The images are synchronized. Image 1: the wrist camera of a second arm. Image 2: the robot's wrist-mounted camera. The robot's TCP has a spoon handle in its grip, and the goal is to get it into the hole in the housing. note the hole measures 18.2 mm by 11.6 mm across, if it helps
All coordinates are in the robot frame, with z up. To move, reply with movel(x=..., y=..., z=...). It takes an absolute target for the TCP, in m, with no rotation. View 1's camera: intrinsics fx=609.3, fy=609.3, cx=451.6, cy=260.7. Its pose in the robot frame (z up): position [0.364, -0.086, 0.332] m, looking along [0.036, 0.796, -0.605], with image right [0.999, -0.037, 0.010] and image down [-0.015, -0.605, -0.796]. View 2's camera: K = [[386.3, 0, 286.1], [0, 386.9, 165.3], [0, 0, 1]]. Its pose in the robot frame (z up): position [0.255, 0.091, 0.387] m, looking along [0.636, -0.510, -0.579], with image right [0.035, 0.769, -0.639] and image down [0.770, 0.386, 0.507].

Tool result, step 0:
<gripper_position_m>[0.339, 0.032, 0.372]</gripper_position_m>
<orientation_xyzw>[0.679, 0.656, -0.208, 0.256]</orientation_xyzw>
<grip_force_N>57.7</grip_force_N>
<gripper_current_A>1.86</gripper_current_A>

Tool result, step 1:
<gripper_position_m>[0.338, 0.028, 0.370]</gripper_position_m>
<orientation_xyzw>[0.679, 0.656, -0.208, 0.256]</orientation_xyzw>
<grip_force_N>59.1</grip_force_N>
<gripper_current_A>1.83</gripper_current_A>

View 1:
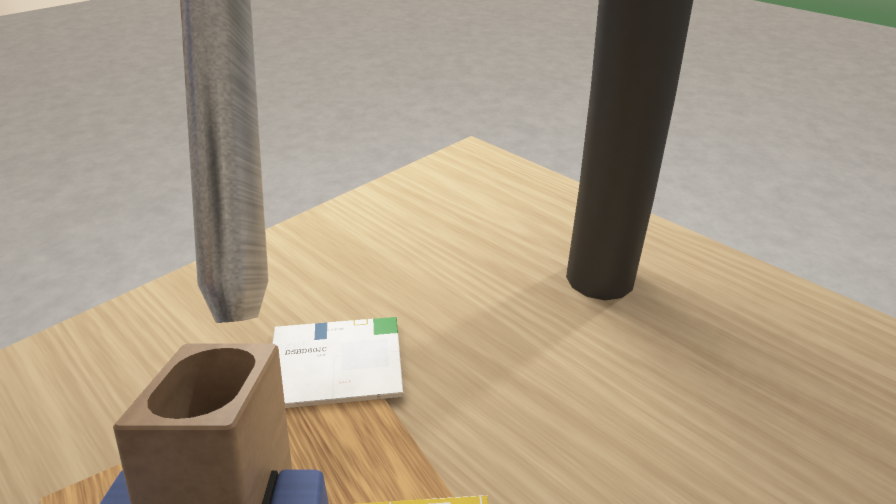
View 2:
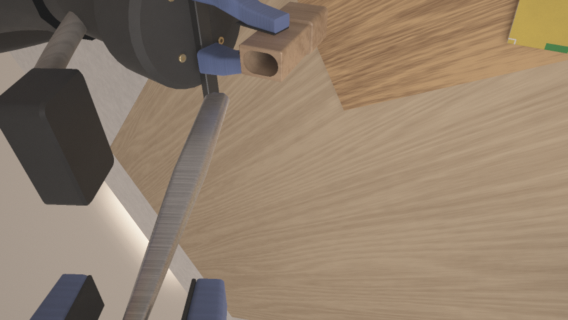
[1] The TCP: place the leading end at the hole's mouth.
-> movel(x=0.327, y=0.037, z=0.350)
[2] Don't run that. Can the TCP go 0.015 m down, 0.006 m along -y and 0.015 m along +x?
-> movel(x=0.353, y=0.022, z=0.355)
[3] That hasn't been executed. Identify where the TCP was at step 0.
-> [0.339, 0.032, 0.372]
